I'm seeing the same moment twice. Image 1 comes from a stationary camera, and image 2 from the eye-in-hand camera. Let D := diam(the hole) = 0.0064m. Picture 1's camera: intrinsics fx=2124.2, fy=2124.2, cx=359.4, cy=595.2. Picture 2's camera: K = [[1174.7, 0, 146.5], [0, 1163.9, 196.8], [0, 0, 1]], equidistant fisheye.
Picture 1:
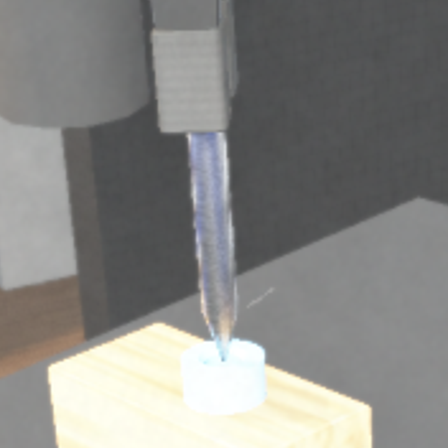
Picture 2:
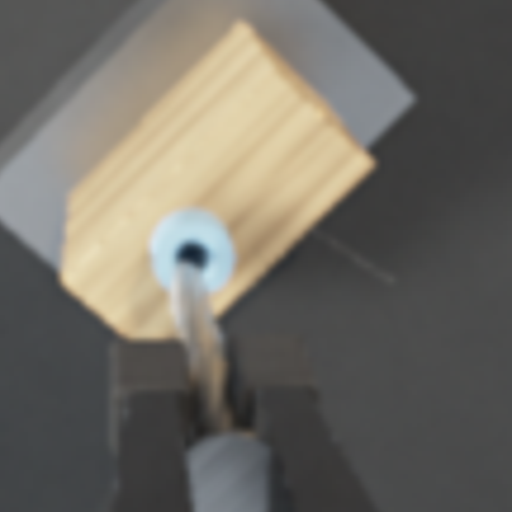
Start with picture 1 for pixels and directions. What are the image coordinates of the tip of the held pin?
[224, 360]
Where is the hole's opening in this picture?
[222, 356]
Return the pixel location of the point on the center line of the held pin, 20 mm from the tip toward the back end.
[215, 246]
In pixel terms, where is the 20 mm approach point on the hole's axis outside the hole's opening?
[213, 244]
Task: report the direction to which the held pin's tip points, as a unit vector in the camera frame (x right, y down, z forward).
[0.04, 0.87, 0.50]
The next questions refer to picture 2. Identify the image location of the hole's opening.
[194, 260]
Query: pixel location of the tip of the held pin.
[183, 263]
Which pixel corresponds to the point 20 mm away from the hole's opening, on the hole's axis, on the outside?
[203, 305]
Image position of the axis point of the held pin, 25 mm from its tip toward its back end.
[195, 320]
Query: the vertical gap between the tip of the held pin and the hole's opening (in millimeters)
0.2 mm
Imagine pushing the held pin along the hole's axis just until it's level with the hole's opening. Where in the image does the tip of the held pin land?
[183, 262]
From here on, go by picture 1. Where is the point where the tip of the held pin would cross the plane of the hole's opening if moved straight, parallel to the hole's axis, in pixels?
[224, 361]
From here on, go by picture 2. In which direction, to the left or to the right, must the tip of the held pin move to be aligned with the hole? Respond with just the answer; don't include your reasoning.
Right
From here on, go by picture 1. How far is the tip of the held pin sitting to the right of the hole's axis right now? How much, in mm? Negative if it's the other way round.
0.2
